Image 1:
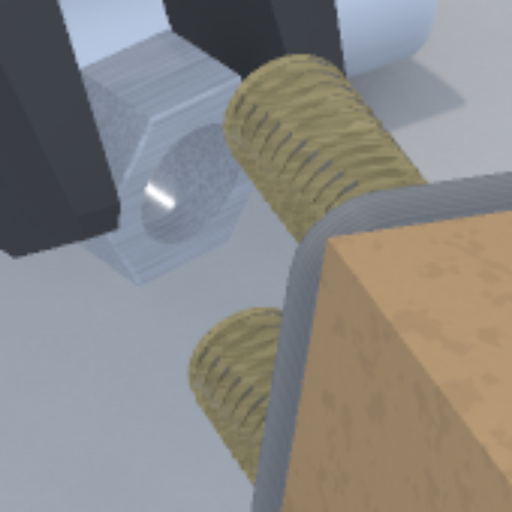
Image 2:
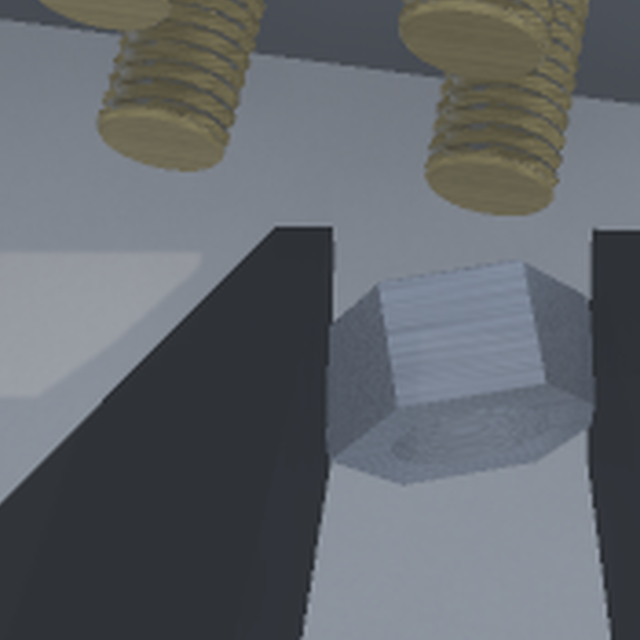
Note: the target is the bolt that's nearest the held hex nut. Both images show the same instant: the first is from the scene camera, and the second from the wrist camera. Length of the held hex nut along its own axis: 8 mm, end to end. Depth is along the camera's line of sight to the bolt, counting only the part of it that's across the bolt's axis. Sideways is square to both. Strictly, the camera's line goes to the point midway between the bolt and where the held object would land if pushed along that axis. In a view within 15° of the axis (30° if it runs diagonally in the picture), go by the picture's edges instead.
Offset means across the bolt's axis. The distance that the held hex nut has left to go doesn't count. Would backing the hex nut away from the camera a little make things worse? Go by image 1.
No
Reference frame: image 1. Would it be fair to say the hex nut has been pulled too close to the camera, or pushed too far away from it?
pulled
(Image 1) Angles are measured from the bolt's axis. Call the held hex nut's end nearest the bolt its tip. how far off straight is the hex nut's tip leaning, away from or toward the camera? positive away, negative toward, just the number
+11°
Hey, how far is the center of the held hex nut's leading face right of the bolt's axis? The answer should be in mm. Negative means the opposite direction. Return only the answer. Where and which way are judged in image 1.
4
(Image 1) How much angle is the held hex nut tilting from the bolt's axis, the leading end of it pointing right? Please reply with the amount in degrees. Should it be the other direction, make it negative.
17
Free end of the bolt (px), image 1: (244, 356)
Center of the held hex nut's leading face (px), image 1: (192, 184)
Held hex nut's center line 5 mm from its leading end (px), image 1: (148, 154)
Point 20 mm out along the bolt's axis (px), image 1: (144, 210)
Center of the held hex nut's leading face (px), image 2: (450, 314)
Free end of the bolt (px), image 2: (488, 189)
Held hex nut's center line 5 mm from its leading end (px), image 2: (462, 385)
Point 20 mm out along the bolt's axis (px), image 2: (437, 456)
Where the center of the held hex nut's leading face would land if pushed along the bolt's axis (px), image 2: (483, 145)
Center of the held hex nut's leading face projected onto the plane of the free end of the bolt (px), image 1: (257, 276)
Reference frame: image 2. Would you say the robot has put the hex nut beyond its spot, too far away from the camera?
No
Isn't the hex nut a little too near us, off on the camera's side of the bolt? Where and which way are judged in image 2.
Yes
